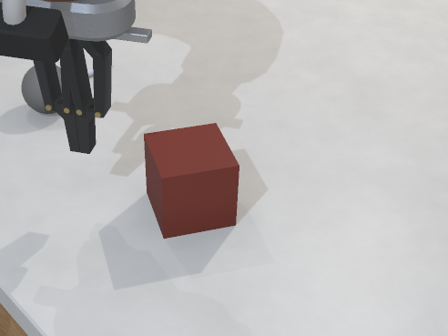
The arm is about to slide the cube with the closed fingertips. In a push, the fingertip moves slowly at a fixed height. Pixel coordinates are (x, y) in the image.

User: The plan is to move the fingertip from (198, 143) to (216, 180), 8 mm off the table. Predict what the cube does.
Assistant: It slides, and turns clockwise by about 20° (seen from above).
